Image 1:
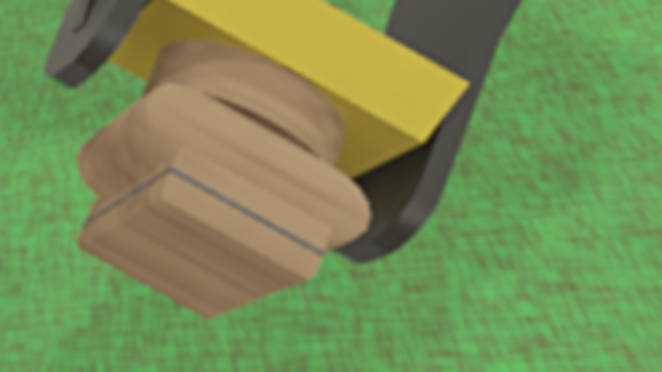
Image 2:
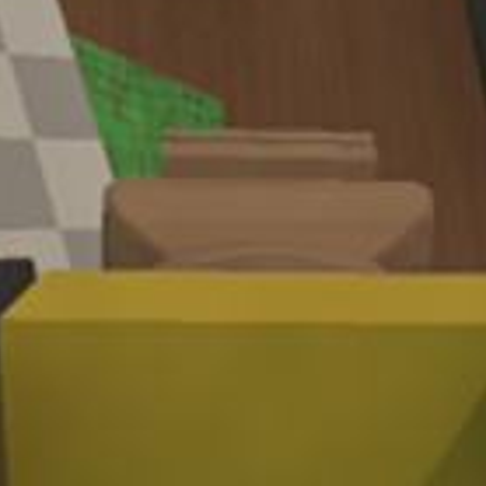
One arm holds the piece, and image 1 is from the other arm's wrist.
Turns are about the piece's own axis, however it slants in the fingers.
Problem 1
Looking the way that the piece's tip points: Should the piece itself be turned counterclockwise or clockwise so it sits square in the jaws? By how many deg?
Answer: counterclockwise, 3°

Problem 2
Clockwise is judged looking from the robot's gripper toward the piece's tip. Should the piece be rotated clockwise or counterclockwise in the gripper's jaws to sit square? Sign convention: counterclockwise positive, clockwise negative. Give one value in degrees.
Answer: 3

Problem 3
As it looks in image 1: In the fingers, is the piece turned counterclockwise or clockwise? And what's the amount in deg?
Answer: counterclockwise, 3°

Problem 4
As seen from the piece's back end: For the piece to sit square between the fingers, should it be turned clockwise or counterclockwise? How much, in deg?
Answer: counterclockwise, 3°
